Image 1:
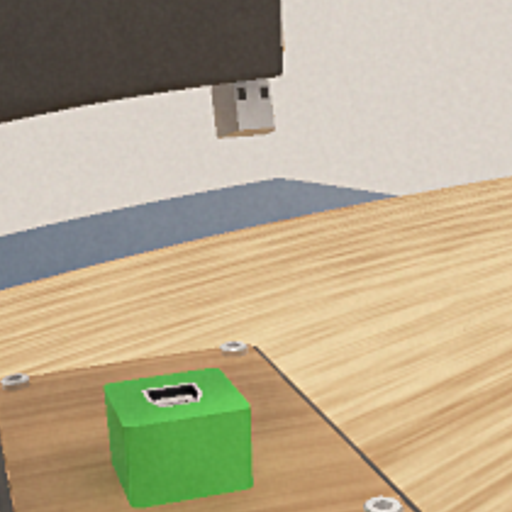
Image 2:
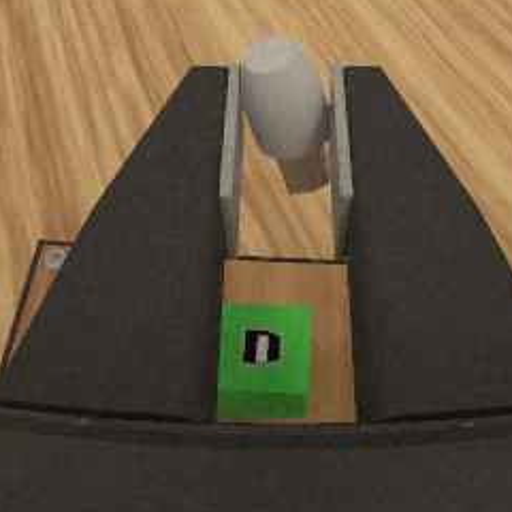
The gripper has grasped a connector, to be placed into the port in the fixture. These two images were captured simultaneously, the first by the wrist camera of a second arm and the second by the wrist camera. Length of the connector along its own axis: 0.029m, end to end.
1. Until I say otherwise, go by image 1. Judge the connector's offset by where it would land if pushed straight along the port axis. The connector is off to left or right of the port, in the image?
Right

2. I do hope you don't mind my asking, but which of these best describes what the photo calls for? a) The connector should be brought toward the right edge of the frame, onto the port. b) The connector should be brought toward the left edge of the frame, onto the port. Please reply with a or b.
b

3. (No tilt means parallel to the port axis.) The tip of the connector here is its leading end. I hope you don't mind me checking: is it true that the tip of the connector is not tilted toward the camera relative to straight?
No

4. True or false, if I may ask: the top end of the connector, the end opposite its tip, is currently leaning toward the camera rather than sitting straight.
False

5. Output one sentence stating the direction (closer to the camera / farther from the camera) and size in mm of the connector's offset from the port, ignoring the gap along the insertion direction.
The connector is 5 mm closer to the camera.

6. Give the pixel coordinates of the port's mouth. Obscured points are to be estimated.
[174, 395]

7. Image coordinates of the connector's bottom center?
[249, 133]

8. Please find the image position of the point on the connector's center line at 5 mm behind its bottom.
[245, 101]

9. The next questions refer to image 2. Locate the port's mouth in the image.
[262, 346]

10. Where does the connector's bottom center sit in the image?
[309, 175]

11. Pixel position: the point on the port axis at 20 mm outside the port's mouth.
[259, 301]

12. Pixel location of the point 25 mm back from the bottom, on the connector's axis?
[275, 73]

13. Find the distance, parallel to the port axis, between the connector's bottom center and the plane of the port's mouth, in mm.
44 mm

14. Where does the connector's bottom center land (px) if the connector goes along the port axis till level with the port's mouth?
[304, 301]

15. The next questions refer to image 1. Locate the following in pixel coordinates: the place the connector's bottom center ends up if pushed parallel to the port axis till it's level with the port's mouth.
[257, 403]

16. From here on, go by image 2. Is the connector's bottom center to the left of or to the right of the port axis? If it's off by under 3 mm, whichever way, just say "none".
right

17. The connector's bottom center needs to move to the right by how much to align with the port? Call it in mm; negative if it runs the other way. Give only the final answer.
-9

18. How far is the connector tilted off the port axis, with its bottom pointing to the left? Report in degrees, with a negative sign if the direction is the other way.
-13

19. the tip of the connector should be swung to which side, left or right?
left
